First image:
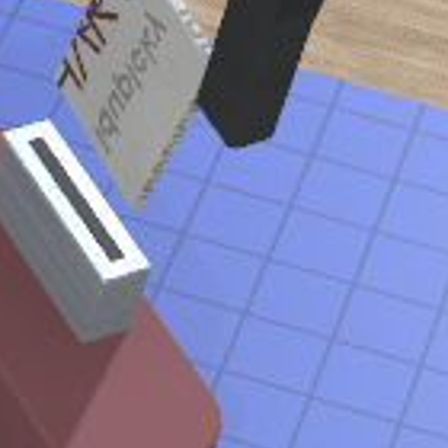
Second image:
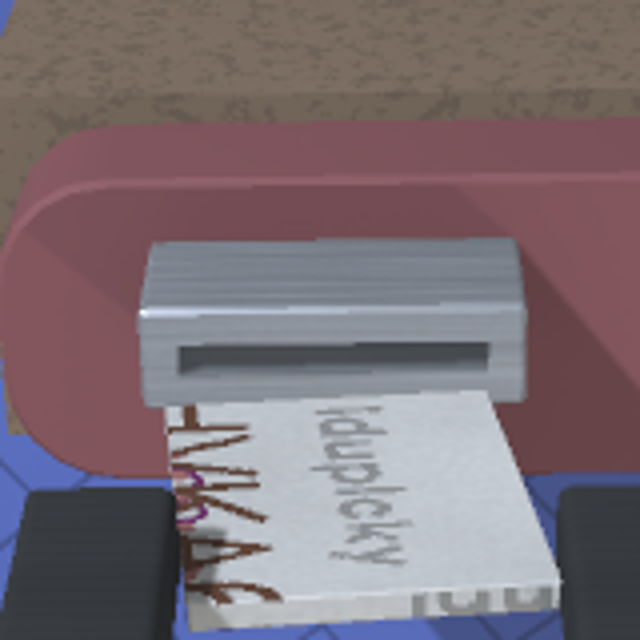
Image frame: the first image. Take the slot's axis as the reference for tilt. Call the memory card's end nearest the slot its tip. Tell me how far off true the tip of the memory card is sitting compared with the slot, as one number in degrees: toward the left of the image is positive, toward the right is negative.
7°

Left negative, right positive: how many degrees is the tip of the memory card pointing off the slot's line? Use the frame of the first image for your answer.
-7°

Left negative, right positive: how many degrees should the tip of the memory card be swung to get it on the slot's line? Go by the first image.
7°

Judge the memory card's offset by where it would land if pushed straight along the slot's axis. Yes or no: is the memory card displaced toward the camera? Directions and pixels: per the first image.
No

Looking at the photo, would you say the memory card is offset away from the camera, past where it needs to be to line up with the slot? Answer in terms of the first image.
Yes

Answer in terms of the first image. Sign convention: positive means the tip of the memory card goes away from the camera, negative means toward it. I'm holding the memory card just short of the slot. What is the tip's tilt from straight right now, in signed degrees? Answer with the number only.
3

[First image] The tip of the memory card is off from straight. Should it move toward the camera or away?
toward
